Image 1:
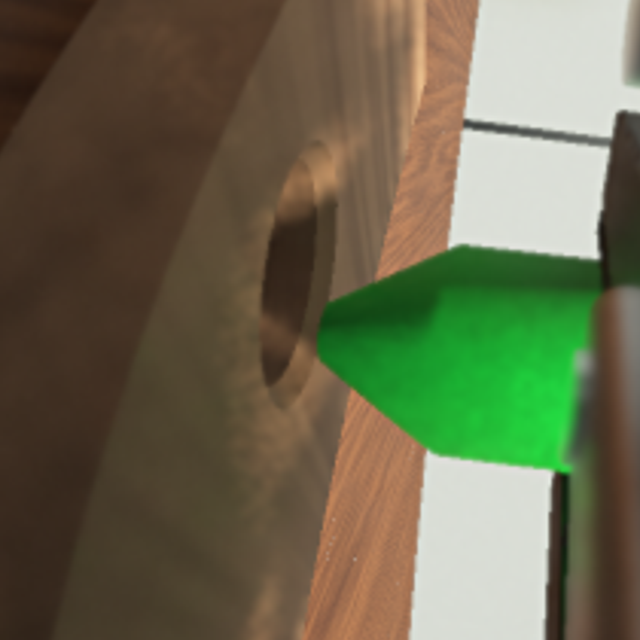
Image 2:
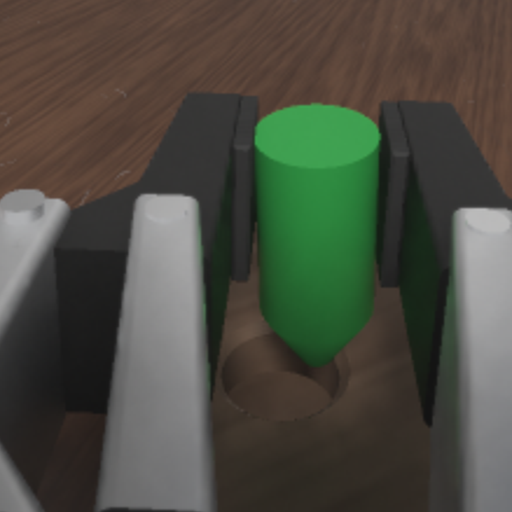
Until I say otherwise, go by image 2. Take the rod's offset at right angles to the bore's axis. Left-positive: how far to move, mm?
6 mm
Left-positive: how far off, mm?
-6 mm
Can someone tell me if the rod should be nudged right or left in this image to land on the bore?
It should be nudged left.
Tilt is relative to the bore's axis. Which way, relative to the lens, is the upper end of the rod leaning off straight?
Toward the lens
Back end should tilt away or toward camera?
away
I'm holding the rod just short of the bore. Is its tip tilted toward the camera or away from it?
Away from the camera.
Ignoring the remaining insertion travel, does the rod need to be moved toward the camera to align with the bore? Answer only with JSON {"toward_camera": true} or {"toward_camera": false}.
{"toward_camera": true}
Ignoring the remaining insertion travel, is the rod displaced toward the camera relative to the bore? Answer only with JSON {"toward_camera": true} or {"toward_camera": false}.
{"toward_camera": false}
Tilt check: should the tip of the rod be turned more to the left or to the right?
left
